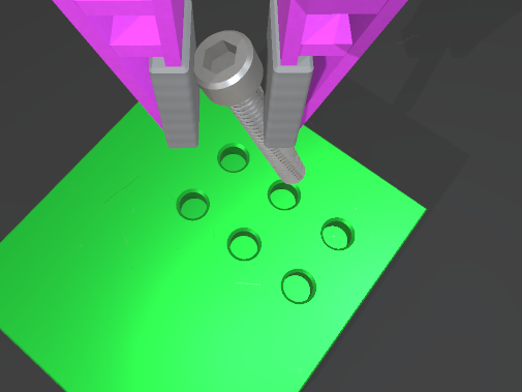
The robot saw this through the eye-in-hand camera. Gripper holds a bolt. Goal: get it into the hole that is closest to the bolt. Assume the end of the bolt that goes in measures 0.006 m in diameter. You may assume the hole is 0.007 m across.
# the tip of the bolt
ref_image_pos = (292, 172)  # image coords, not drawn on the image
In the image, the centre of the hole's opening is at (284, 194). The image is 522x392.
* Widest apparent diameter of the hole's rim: 28 px
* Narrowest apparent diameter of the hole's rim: 26 px
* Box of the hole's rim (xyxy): [270, 181, 298, 207]
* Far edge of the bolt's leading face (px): (295, 160)
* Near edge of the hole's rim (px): (280, 207)
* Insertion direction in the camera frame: [0.01, 0.32, 0.95]
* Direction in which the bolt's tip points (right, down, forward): [0.34, 0.30, 0.89]
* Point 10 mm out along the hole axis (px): (288, 180)

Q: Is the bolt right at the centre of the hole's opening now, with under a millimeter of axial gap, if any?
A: No
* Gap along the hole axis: 1.6 cm
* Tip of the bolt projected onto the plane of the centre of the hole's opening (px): (284, 197)
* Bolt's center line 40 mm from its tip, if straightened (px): (327, 62)
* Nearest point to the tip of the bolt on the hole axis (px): (291, 169)

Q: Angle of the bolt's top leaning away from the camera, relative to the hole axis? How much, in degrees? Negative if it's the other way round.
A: -7

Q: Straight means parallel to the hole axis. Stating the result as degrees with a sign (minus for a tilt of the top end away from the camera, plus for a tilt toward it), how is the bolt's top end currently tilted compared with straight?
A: +7°

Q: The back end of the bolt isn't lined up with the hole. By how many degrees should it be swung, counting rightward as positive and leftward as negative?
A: +19°

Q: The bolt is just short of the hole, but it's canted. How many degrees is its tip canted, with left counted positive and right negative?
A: -19°

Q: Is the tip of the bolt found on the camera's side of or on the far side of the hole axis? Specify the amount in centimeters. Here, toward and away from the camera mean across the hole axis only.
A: Camera's side, 0.1 cm
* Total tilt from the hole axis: 20 deg
